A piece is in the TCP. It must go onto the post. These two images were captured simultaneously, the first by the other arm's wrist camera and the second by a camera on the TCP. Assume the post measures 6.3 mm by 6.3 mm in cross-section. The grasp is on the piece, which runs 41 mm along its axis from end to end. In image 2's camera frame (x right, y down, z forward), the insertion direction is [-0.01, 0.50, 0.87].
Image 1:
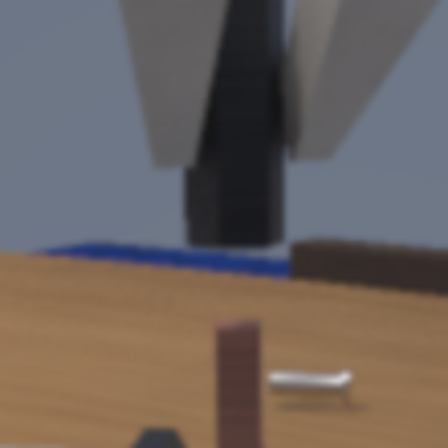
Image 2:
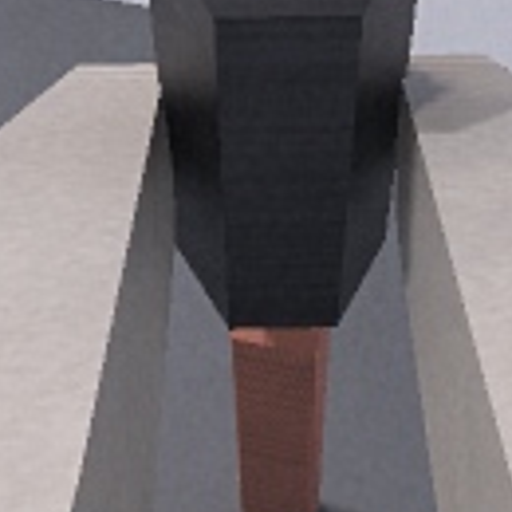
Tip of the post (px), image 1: x=238, y=323
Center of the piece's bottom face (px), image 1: x=235, y=244
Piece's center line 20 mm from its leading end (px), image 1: x=234, y=98
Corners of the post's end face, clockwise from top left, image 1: x=216, y=320, x=261, y=319, x=260, y=327, x=213, y=328
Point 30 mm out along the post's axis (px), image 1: x=234, y=104
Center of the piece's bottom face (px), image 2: x=280, y=243
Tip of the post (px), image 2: x=282, y=305
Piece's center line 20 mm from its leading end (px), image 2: x=282, y=107
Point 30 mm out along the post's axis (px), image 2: x=283, y=117
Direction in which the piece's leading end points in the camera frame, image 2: [-0.01, 0.50, 0.87]
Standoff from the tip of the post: 10.9 mm
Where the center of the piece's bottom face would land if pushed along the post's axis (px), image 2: x=280, y=303
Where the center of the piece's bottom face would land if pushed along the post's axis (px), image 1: x=237, y=323
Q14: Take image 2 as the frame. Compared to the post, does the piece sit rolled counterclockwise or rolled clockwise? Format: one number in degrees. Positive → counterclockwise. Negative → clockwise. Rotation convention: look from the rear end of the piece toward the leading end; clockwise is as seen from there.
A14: 14
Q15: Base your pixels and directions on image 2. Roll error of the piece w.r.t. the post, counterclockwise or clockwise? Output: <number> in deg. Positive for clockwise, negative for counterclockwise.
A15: -14
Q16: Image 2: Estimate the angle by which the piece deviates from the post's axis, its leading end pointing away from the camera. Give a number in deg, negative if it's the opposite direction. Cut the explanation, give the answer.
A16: 0
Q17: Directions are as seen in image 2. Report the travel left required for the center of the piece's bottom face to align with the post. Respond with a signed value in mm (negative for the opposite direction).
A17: -0.1
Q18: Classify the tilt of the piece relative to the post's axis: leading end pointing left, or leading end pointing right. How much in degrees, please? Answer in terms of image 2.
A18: 0 degrees
